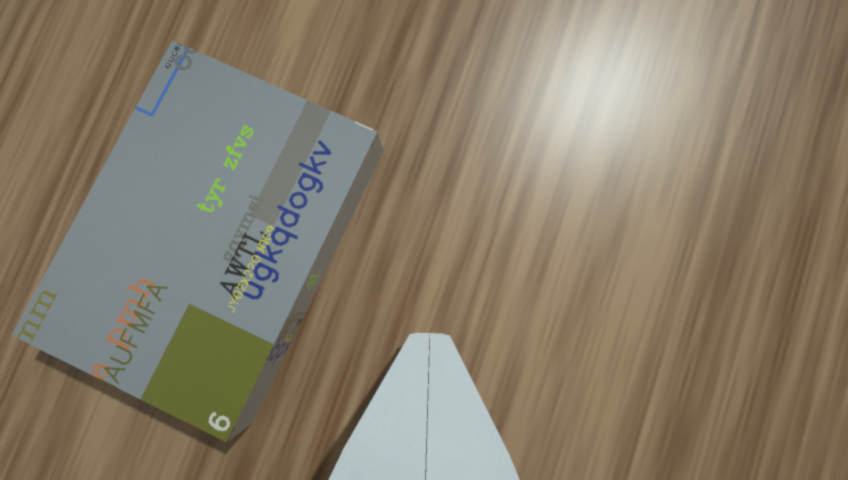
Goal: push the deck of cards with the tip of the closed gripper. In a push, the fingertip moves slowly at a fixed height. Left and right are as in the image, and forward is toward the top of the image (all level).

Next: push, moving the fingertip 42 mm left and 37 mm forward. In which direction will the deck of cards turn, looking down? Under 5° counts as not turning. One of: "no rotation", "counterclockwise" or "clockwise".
counterclockwise
